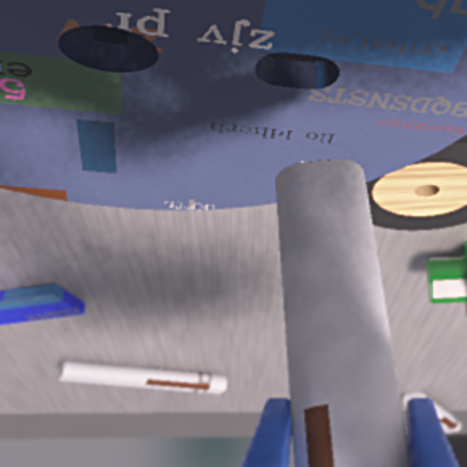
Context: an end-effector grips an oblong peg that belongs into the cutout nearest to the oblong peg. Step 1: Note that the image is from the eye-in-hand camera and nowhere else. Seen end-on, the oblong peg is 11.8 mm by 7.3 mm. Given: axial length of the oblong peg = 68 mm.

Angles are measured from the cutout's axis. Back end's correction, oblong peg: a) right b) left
b
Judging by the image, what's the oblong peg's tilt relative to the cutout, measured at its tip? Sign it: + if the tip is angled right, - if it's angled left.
-4°
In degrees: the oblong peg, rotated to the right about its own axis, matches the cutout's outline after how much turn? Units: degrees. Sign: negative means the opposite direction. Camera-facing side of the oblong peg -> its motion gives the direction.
13
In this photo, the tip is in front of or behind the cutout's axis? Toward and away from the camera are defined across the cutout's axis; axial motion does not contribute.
In front
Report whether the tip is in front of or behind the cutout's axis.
In front
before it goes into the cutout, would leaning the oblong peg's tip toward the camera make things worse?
no
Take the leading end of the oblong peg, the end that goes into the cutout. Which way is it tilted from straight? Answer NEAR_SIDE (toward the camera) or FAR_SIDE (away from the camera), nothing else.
FAR_SIDE
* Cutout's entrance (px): (297, 71)
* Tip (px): (319, 176)
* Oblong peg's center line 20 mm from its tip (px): (334, 305)
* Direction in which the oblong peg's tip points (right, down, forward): [-0.11, -0.78, 0.61]
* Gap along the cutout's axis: 19.3 mm
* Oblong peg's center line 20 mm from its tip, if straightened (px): (323, 320)
